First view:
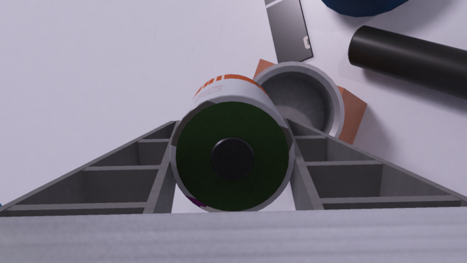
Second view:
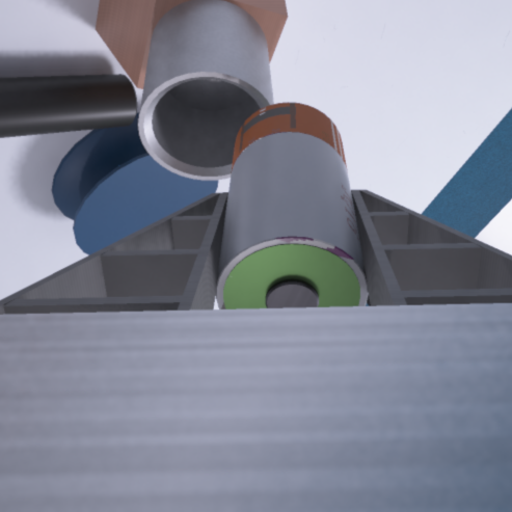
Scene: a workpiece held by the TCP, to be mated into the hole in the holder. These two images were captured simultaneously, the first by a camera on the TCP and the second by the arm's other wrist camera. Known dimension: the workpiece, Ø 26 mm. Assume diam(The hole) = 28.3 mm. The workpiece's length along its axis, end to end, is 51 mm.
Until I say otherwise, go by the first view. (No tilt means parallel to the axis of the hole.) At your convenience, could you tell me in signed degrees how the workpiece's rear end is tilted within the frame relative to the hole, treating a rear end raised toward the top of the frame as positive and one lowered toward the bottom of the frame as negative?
-11°
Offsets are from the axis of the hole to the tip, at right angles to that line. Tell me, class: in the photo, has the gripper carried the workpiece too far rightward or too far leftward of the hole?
It has carried it too far leftward.
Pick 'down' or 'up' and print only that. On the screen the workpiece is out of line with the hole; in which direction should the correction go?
up
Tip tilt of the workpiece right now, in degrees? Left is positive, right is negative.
+4°
